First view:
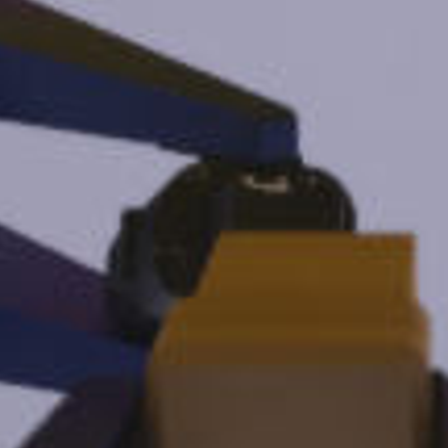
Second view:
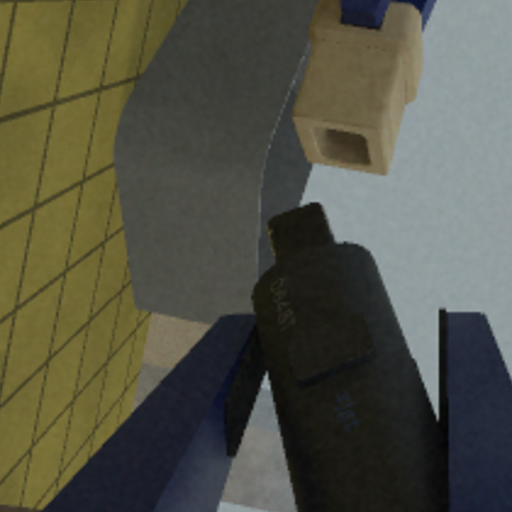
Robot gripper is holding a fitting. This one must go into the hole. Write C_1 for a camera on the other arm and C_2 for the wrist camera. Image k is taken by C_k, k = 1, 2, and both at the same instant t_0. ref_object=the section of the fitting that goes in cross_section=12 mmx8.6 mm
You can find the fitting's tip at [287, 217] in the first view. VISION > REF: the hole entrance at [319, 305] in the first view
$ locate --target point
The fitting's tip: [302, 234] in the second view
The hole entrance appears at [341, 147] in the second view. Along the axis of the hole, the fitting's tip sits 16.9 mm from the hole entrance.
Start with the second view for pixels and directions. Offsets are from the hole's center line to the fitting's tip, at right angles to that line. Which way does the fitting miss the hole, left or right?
left
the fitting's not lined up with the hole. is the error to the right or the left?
to the left
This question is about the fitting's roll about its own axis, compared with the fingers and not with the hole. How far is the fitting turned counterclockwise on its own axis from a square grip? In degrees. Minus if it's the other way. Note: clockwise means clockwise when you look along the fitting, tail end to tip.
7.6
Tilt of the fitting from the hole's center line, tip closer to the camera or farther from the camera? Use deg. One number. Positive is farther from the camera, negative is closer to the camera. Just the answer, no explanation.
30.4
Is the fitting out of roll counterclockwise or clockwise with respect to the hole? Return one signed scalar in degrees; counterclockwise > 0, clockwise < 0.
5.9
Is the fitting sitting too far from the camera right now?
No
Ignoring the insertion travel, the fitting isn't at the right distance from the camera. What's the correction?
Move it farther from the camera.
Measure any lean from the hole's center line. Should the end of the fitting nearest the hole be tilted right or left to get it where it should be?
right
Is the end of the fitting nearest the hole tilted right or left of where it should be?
left
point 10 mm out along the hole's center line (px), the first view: [328, 256]
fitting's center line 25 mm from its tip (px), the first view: [236, 249]
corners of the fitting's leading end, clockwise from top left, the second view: [265, 219], [319, 199], [336, 248], [285, 267]
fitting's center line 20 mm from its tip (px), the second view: [335, 346]
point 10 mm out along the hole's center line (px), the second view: [325, 204]
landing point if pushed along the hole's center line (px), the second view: [331, 133]
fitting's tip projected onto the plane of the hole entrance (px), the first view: [265, 294]
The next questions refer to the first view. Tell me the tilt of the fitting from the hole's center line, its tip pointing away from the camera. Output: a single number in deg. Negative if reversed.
-36.4
